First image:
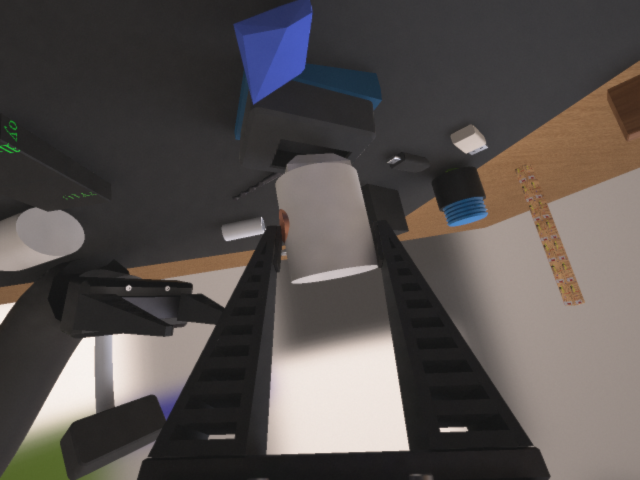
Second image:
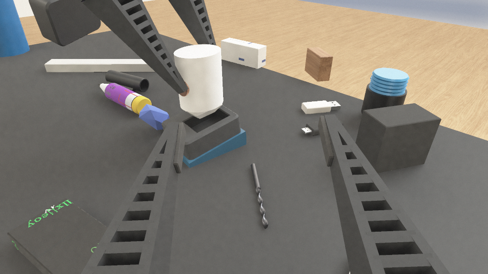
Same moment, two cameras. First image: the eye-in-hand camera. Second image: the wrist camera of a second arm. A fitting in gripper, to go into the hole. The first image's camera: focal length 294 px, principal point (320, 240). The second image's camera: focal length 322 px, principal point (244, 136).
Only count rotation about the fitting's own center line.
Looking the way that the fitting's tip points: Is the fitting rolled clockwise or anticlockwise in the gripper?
clockwise
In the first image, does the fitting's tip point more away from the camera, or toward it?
away
